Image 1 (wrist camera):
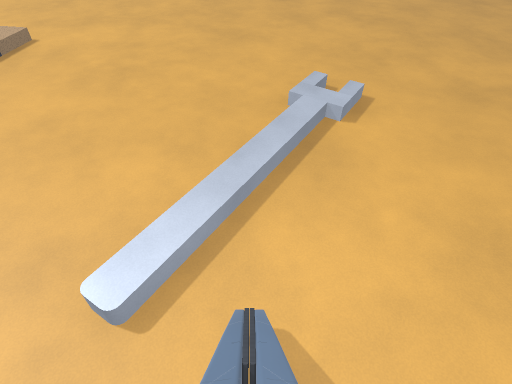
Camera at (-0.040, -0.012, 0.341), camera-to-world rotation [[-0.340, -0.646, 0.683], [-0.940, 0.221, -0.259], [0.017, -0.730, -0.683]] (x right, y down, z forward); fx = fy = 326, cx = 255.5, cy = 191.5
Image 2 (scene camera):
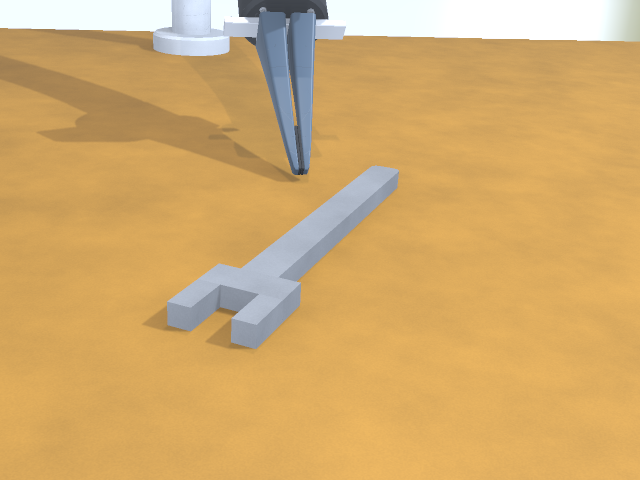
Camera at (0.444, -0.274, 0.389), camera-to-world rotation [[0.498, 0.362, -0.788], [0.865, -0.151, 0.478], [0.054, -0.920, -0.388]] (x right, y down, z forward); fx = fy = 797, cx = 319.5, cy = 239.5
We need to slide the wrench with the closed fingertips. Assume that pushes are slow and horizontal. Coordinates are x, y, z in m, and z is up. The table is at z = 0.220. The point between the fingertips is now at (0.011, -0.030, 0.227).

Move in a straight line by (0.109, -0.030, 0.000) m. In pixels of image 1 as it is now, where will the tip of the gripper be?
(238, 140)

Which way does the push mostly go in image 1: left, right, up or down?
up

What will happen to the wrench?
It slides, and turns clockwise by about 20° (seen from above).
